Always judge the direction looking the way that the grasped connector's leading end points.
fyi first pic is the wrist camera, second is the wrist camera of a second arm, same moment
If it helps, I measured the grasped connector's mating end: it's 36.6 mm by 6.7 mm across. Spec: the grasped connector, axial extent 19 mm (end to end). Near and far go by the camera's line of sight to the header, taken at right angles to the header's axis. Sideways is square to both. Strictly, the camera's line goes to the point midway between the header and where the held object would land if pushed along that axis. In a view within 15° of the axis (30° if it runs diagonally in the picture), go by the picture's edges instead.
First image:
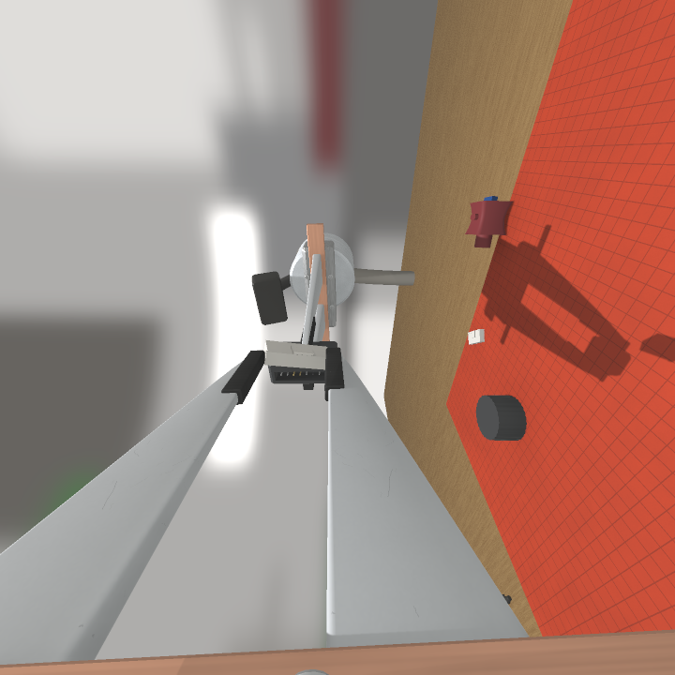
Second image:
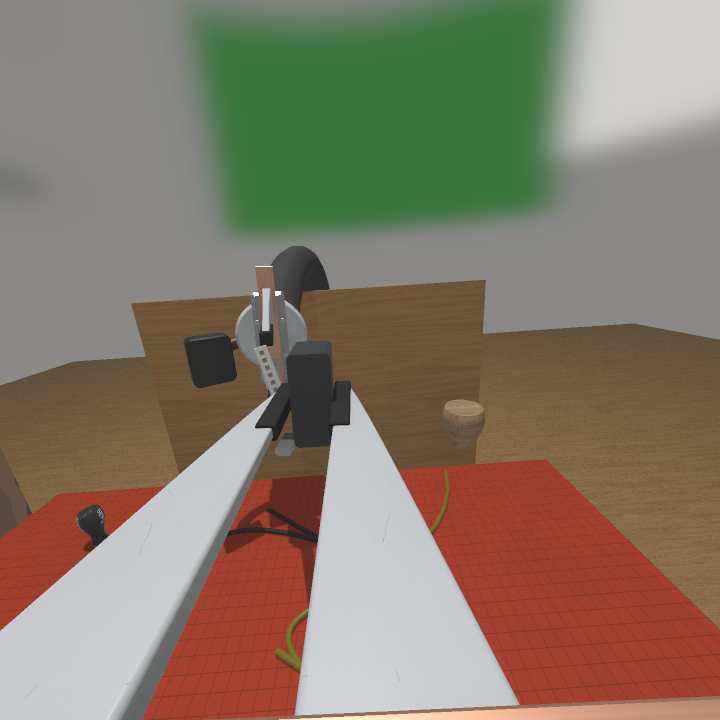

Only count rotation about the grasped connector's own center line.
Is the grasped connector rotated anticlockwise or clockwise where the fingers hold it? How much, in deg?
Clockwise, 15 deg

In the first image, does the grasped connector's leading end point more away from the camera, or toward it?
Away
